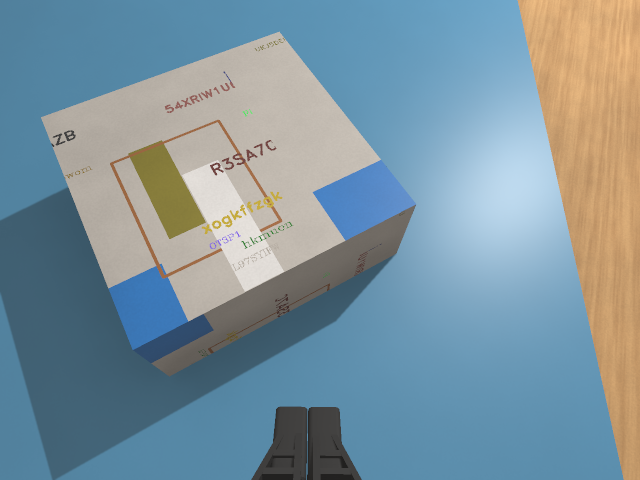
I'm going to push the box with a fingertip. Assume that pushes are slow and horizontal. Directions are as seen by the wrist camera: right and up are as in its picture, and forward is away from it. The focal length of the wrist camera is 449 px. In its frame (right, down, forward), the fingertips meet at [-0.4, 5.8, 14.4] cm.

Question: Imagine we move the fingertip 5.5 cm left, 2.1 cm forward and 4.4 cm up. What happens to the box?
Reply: It slides, and turns clockwise by about 20° (seen from above).
